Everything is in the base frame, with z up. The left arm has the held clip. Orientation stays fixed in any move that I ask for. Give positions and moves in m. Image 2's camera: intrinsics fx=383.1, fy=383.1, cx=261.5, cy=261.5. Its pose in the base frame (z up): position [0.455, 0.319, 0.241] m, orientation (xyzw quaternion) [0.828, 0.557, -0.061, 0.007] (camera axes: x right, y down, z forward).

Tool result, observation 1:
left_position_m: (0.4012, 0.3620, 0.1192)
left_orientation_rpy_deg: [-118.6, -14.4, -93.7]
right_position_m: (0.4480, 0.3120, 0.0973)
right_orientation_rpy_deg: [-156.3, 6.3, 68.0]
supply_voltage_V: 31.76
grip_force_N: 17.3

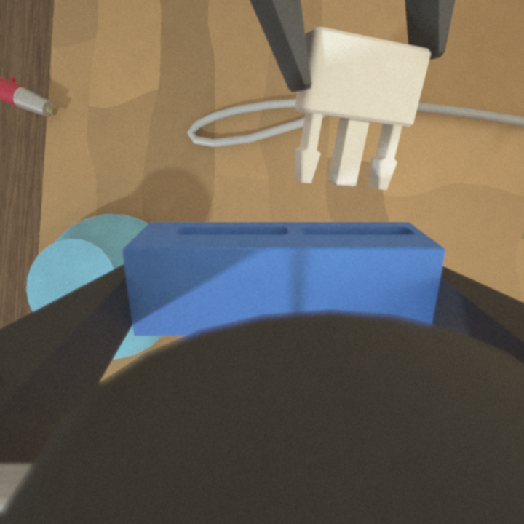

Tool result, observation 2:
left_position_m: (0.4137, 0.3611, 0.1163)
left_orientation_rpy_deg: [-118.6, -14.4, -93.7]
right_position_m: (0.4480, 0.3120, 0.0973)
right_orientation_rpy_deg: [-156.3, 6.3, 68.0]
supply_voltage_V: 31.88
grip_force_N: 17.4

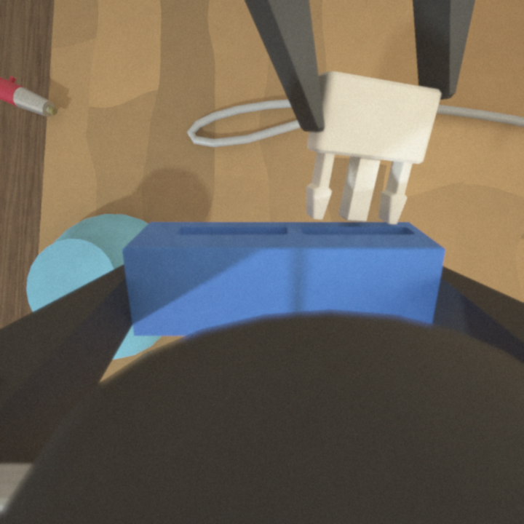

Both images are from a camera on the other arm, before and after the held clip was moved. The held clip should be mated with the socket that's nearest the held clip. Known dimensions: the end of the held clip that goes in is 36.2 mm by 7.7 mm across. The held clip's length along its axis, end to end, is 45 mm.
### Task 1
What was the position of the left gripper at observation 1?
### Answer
(0.4012, 0.3620, 0.1192)
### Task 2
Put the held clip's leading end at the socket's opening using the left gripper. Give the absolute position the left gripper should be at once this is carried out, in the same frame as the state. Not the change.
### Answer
(0.4188, 0.3600, 0.1221)
